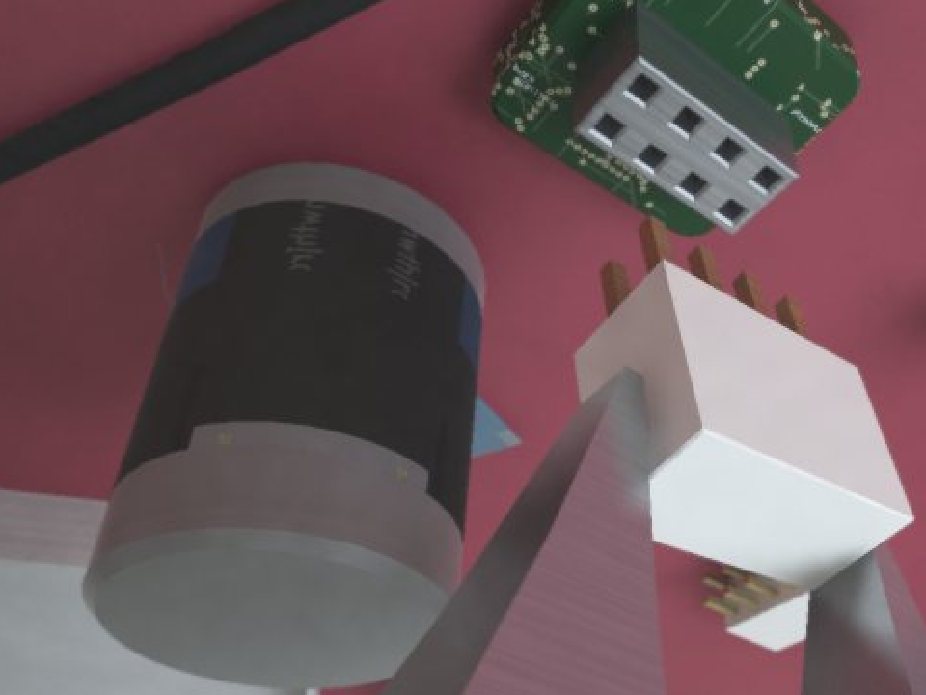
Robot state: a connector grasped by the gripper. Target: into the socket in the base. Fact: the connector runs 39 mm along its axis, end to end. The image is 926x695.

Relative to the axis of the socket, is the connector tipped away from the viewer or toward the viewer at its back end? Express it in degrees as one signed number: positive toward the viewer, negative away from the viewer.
3

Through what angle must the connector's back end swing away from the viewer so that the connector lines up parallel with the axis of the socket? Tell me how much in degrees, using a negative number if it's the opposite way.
3

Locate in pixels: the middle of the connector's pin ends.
x=702, y=287

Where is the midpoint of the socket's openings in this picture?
x=690, y=155

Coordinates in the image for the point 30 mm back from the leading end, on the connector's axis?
x=749, y=461

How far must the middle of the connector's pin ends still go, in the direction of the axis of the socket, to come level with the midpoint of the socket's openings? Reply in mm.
27.0 mm

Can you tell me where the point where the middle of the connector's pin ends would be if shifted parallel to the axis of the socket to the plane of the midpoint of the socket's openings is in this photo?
x=691, y=157

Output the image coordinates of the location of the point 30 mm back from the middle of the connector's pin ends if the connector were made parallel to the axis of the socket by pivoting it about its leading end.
x=719, y=472
